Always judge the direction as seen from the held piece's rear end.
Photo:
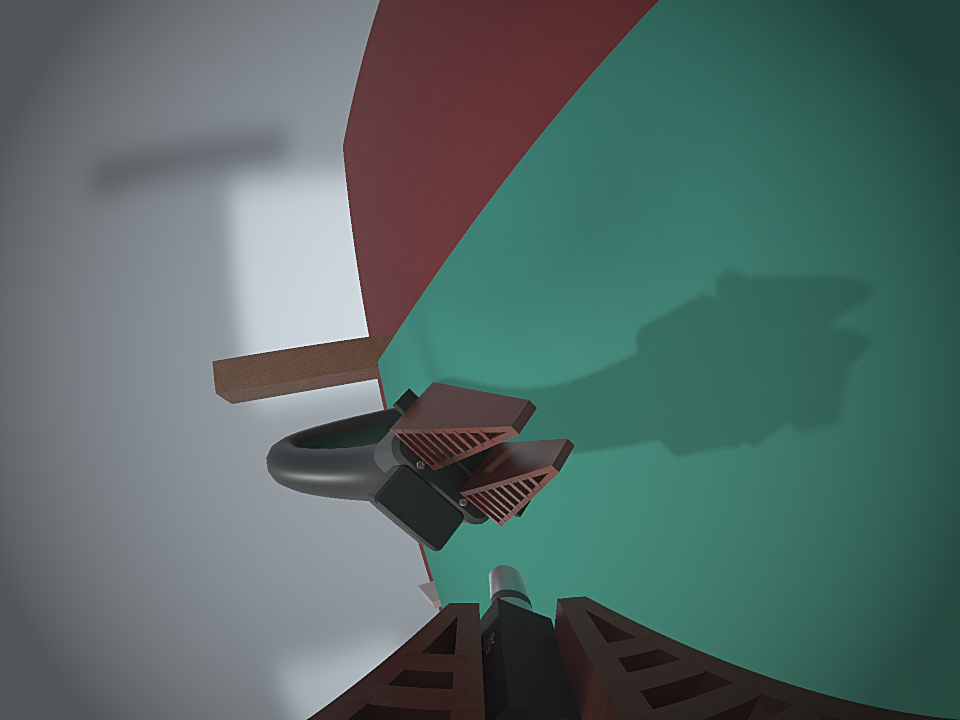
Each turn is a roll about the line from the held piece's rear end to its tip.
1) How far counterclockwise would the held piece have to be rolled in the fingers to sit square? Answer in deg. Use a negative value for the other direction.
+30
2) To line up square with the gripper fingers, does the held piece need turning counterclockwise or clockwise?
Counterclockwise
